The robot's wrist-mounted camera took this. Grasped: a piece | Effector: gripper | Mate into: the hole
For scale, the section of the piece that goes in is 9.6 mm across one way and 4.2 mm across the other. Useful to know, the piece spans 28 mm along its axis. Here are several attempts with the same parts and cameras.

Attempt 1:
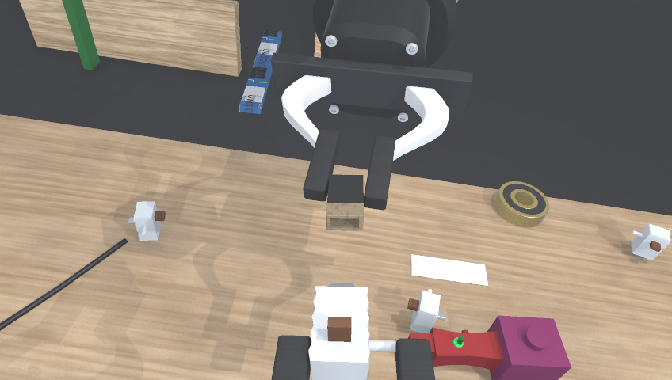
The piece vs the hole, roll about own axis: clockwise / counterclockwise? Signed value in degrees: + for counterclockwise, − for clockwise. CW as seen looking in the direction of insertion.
0.0
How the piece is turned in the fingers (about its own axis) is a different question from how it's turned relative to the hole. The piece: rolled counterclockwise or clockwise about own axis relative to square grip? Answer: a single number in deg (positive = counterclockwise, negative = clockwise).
0.0
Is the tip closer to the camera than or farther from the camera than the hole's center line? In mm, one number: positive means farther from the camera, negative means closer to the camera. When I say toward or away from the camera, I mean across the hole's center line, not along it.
0.0
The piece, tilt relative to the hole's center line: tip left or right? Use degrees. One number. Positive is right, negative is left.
0.0
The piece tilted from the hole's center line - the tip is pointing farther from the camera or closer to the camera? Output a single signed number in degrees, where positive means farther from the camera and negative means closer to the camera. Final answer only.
0.0
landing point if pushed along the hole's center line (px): (344, 223)

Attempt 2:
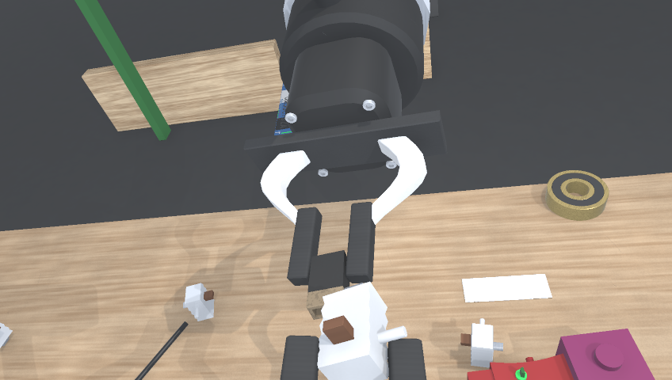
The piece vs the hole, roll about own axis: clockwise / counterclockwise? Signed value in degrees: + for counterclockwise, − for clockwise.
9.4
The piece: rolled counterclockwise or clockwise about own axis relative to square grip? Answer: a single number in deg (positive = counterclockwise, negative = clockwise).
26.9
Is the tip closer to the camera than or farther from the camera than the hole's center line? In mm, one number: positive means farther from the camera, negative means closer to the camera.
-20.7
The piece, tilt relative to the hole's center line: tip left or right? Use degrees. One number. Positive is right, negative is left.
1.0
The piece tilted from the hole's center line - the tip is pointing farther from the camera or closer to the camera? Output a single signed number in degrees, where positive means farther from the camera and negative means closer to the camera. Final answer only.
2.6
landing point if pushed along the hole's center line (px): (355, 270)

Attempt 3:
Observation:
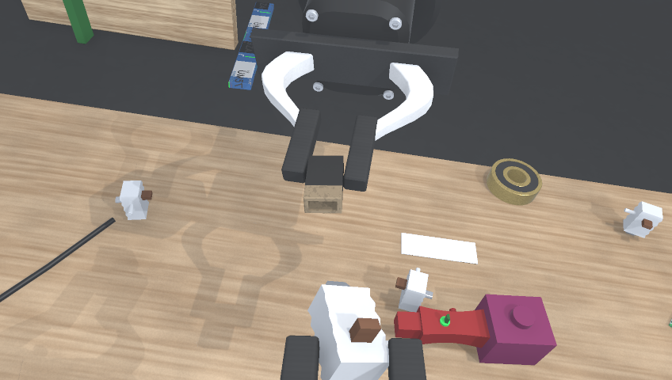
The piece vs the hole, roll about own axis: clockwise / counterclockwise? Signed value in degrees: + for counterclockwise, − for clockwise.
-22.7
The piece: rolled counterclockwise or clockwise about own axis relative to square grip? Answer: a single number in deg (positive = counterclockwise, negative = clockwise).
-22.8
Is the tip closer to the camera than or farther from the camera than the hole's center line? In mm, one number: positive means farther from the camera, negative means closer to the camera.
3.7
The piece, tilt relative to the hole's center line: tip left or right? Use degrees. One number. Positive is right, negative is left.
-14.4
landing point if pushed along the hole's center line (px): (338, 214)

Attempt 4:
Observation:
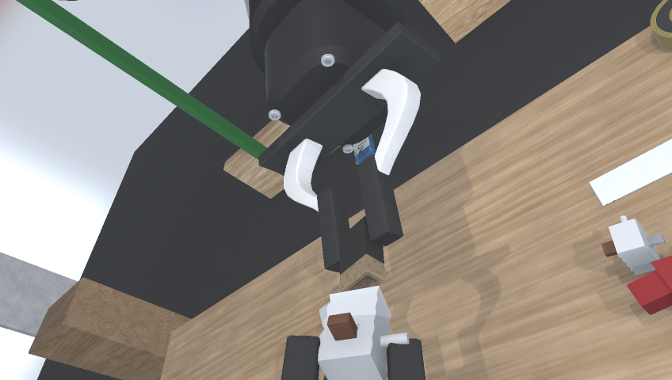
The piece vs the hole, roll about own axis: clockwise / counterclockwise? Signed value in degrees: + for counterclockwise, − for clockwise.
-29.9
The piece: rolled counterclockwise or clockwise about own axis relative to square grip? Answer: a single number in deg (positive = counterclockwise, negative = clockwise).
20.5
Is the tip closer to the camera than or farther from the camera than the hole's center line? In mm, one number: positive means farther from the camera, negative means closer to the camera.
0.1
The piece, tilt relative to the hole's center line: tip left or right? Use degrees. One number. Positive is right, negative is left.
7.2
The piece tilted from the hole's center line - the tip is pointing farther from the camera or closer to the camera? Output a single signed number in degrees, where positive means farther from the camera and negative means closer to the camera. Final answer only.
7.7
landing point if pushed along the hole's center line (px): (362, 286)
